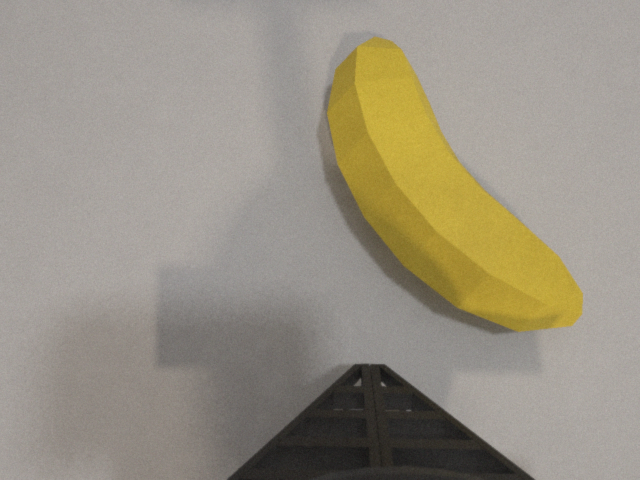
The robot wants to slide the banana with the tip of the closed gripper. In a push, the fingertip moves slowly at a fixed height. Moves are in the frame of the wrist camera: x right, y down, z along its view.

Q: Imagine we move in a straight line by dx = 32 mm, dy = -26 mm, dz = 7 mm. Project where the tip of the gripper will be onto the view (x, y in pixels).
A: [478, 270]

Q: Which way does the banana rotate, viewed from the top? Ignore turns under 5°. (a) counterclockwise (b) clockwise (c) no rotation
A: a

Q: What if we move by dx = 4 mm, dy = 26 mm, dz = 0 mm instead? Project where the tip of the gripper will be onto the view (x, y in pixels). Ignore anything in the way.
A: [385, 466]
